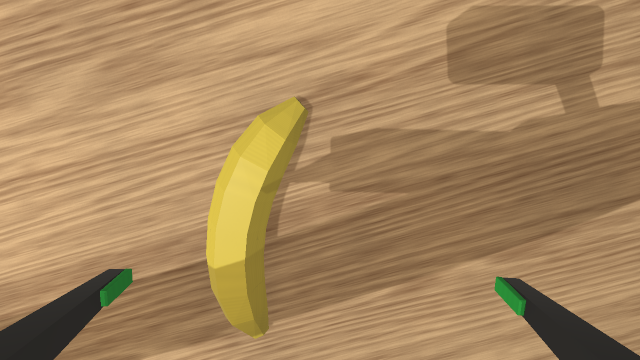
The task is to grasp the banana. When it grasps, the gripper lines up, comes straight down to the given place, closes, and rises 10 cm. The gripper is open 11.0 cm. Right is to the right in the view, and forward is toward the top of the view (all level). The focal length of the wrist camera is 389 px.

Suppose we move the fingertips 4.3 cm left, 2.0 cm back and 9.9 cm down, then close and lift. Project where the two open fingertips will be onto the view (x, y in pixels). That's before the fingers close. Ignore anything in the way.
(141, 229) and (337, 234)

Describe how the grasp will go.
It's held firmly, and lifts cleanly.

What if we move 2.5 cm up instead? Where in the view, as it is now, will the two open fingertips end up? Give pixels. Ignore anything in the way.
(83, 321) and (540, 331)

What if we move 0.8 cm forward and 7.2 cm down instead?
(201, 194) and (430, 199)

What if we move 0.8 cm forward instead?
(130, 250) and (496, 258)

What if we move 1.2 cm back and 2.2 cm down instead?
(164, 279) and (464, 285)

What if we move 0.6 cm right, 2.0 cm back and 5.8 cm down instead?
(209, 258) and (448, 264)

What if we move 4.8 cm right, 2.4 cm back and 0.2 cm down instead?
(293, 341) and (635, 348)

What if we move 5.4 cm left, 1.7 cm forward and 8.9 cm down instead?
(105, 168) and (318, 174)

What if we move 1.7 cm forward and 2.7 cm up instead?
(69, 258) and (553, 269)
